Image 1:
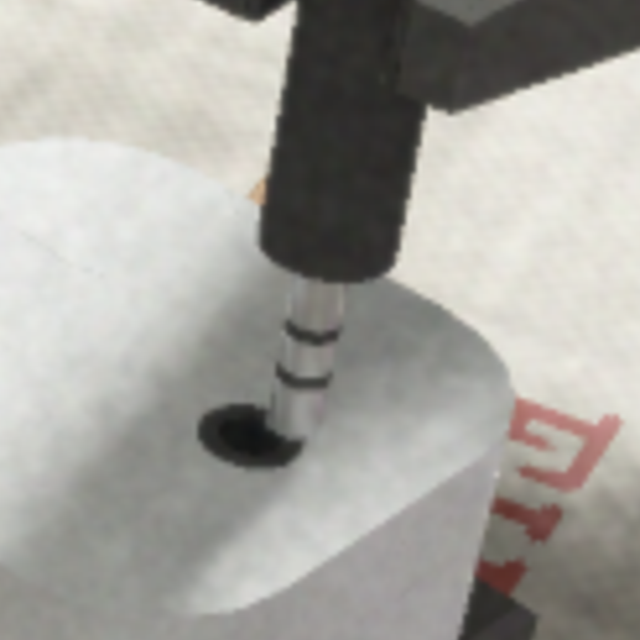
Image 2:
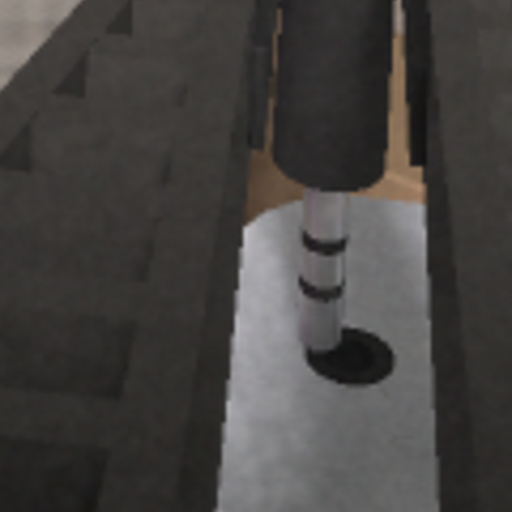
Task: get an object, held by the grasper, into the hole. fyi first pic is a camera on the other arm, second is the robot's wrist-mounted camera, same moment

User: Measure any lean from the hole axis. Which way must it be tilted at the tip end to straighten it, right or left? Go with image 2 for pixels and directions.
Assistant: right

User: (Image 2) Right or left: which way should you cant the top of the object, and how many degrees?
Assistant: Left, 2 degrees

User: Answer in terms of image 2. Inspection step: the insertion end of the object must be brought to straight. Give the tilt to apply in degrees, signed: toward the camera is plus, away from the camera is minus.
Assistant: 2°

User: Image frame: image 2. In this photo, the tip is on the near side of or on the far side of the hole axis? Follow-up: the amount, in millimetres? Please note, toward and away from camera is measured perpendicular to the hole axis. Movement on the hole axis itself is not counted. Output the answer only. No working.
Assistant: near side, 0.9 mm

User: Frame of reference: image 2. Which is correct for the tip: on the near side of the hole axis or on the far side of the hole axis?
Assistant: near side

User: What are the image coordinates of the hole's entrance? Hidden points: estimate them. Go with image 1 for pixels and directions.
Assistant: (250, 436)

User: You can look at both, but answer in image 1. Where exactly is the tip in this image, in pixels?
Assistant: (293, 430)

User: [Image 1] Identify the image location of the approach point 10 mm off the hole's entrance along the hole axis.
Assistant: (274, 311)

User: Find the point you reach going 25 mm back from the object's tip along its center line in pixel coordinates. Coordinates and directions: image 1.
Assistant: (355, 92)

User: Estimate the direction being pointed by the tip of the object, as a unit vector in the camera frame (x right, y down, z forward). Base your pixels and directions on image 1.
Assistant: [-0.04, 0.83, 0.55]

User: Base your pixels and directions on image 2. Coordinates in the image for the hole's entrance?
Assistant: (349, 356)

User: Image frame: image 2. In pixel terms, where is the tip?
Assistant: (318, 341)

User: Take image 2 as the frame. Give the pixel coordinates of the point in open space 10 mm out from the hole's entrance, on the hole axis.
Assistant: (352, 221)

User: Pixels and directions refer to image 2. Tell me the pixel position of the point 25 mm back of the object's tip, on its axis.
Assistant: (336, 14)

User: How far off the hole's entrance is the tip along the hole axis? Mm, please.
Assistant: 1.4 mm

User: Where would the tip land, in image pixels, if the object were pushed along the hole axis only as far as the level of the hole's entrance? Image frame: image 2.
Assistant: (317, 360)

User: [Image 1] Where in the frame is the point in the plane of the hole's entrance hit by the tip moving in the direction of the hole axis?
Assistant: (289, 447)

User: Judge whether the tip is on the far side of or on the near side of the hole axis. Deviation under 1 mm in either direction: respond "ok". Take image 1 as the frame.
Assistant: ok
